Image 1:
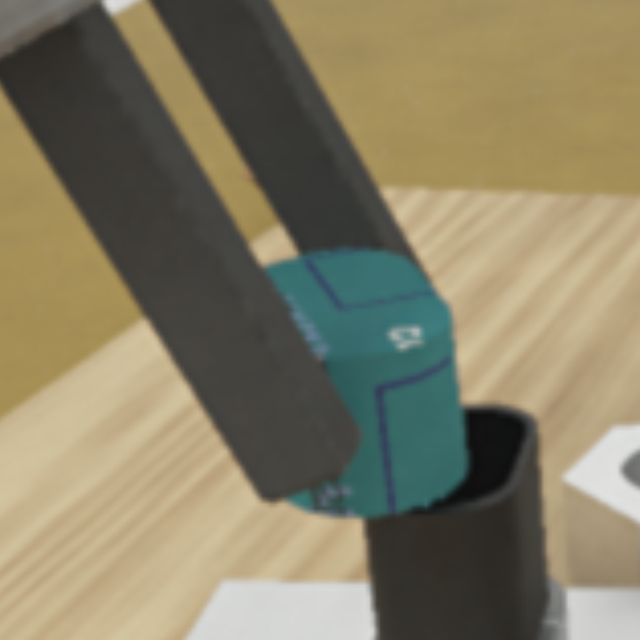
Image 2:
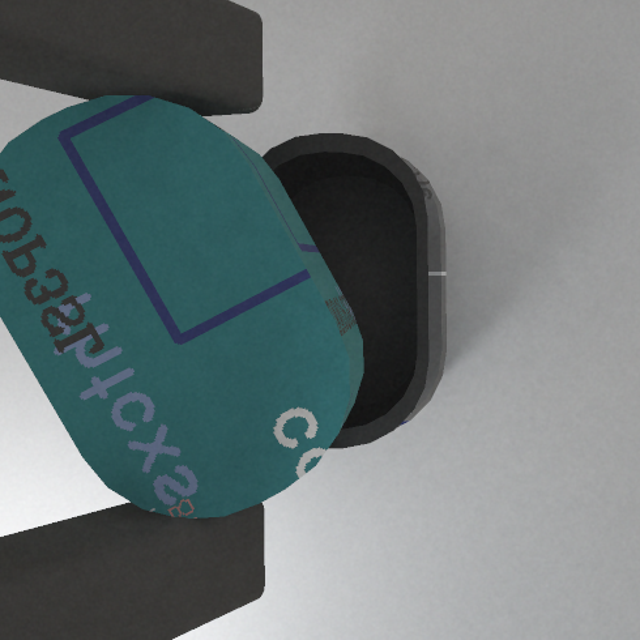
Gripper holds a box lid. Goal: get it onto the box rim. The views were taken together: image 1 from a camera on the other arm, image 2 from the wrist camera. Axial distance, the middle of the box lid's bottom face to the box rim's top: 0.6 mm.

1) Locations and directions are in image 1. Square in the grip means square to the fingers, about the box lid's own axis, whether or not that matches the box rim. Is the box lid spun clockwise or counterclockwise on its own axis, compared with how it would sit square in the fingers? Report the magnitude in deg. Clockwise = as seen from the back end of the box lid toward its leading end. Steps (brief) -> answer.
Across its leading end, its midline runs from (267, 470) to (445, 433)
Square in the fingers, that would run from (268, 451) to (447, 452)
So it's rolled about 28° counterclockwise
So: counterclockwise, 28°
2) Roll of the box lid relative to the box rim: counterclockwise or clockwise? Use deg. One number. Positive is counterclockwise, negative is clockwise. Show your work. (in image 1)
Across its leading end, its midline runs from (267, 470) to (445, 433)
Matched to the box rim, that would run from (268, 451) to (447, 452)
So it's rolled about 28° counterclockwise
So: 28
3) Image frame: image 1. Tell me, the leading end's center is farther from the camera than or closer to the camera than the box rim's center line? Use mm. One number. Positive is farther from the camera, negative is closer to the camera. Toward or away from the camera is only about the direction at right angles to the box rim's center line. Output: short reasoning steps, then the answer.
Leading end at (357, 451), box rim at (451, 454)
Gap along the axis ≈ 0.6 mm
Pushed straight on, it lands at (357, 456)
Its miss has a component of 7.3 px farther from the camera
Scale that way ≈ 3.38 px/mm
Offset = 7.3 / 3.38 = 2.2 mm
So: 2.2
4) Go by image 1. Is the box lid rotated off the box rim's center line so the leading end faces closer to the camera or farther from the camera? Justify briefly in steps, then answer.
If it were straight, the box lid would be seen about 66° from end-on
It's seen about 64° from end-on
Its back end leans 66 - 64 = 2° closer to the camera, so its leading end points farther from the camera
So: farther
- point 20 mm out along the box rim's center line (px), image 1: (437, 299)
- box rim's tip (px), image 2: (332, 290)
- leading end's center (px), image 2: (213, 299)
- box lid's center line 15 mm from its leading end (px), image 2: (179, 305)
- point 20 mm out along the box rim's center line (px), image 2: (312, 289)
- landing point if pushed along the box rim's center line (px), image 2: (214, 299)
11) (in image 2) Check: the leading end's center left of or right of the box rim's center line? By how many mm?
left, 11.4 mm
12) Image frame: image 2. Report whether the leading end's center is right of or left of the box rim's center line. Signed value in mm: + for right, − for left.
-11.4
